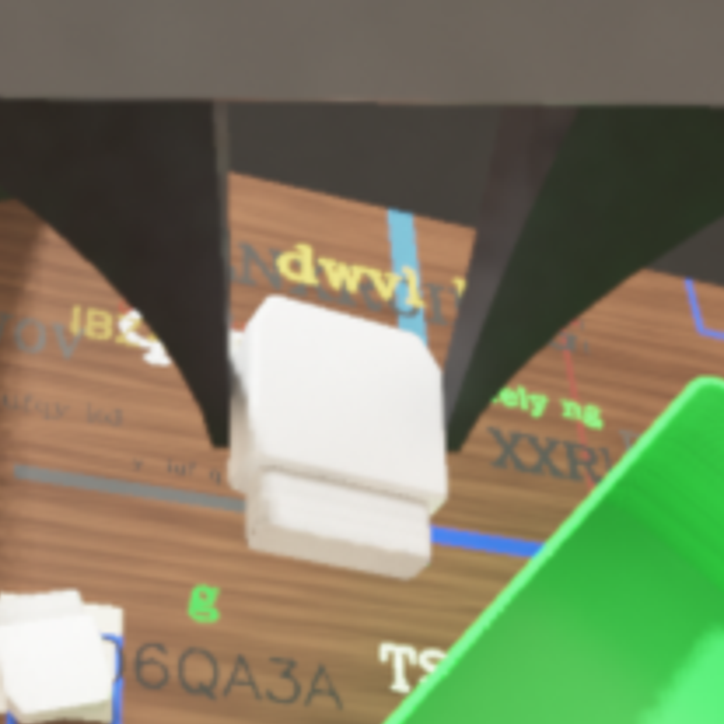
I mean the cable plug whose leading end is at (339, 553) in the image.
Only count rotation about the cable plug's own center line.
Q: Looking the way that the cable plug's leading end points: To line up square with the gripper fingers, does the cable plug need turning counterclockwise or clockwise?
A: clockwise

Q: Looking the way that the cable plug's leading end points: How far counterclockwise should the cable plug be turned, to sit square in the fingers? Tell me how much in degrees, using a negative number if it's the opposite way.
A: -19

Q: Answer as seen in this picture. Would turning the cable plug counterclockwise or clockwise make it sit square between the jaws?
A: counterclockwise
